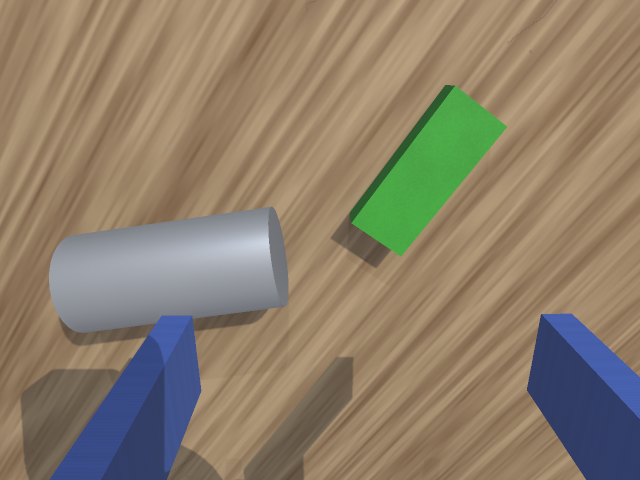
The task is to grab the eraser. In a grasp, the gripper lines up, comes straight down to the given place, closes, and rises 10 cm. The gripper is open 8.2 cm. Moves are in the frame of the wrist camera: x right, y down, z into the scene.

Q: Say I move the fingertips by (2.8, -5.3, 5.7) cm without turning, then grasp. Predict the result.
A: It's held firmly, and lifts cleanly.
